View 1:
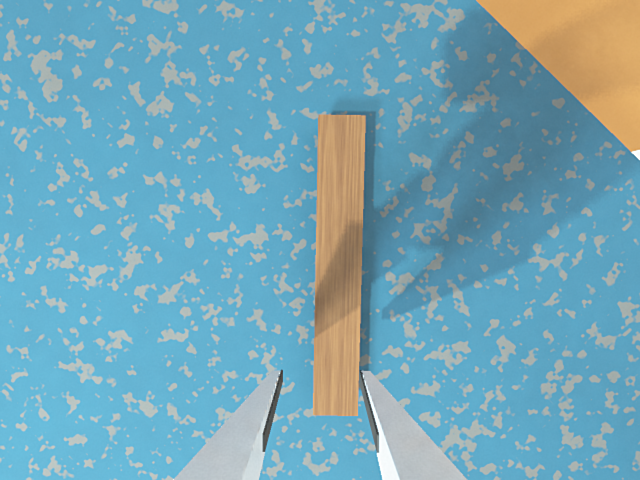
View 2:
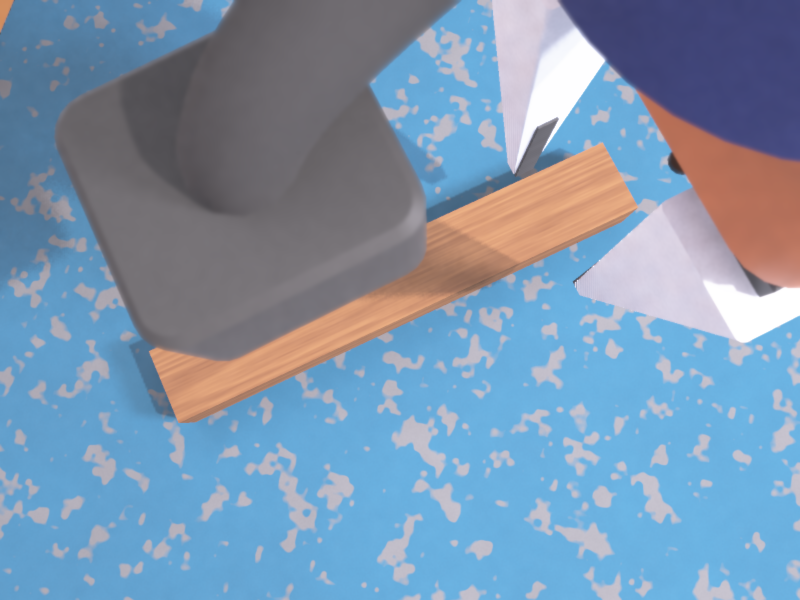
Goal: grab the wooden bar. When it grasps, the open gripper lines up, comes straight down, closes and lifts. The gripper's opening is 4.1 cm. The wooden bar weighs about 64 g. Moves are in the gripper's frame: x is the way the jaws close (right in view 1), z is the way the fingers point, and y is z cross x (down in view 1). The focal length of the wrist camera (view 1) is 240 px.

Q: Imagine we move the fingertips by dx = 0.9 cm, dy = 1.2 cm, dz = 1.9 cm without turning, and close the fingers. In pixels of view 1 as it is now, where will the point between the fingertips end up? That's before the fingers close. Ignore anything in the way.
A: (336, 376)

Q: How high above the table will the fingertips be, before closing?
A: 2.3 cm

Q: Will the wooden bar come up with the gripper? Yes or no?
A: No
